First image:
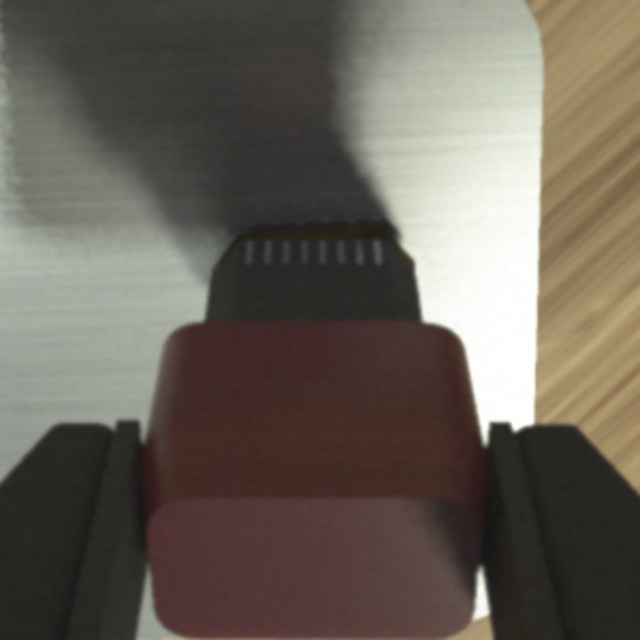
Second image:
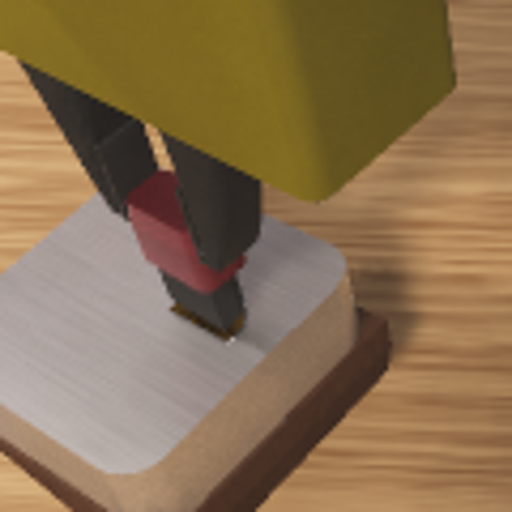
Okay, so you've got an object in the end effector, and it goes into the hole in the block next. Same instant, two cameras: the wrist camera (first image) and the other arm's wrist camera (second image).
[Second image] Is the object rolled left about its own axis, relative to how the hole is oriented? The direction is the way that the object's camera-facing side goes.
Yes

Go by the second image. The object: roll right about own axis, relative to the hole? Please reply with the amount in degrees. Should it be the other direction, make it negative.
-2.8

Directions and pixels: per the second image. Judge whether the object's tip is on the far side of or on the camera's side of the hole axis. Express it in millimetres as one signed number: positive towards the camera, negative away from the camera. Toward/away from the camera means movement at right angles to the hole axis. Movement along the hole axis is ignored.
-0.4
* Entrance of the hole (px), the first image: (313, 274)
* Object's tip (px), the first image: (313, 283)
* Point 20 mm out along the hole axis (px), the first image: (314, 421)
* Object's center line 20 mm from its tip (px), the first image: (314, 436)
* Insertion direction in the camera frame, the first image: [0.01, -0.39, 0.92]
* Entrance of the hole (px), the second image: (211, 311)
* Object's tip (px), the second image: (211, 302)
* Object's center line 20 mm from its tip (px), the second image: (189, 241)
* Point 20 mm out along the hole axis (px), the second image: (189, 252)
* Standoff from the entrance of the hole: 2.6 mm
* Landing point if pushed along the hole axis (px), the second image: (213, 309)
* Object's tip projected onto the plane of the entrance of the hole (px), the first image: (313, 267)
